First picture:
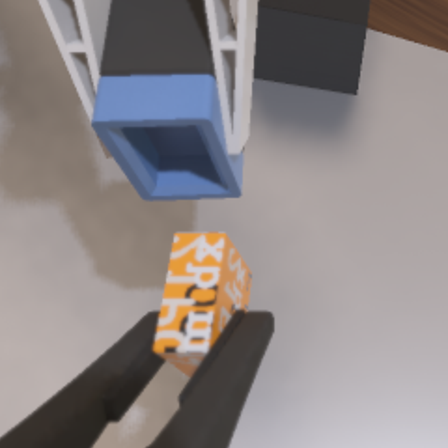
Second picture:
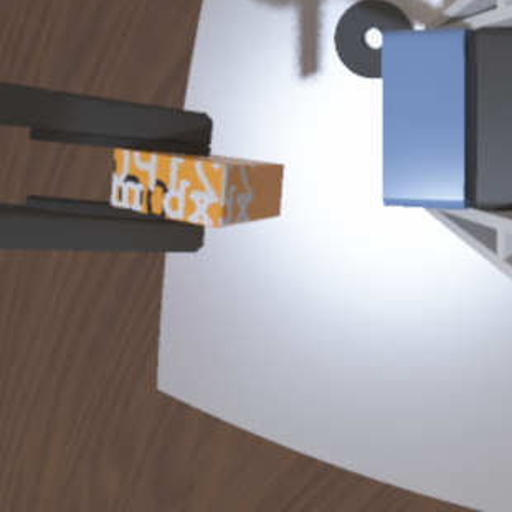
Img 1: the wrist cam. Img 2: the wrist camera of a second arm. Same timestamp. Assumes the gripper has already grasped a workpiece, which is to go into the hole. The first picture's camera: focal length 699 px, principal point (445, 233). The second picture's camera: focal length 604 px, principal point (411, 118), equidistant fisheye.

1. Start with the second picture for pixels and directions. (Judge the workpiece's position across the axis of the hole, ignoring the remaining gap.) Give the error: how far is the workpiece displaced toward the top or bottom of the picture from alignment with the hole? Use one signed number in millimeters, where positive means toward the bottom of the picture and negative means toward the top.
+14.8 mm

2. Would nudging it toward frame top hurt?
No

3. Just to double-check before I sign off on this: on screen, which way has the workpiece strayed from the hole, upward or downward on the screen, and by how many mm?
Downward, 14.8 mm

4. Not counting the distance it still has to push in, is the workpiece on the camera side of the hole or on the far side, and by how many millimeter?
On the camera side, 6.6 mm.

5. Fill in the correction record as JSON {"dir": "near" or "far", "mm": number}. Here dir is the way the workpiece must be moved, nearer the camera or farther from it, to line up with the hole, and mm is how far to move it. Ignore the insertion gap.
{"dir": "far", "mm": 6.6}

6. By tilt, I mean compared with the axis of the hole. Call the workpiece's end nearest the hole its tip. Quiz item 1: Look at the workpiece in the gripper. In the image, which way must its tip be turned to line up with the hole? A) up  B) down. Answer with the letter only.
A

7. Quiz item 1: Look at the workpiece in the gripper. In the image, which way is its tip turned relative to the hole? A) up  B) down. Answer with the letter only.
B

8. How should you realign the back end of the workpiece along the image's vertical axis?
Tilt it down
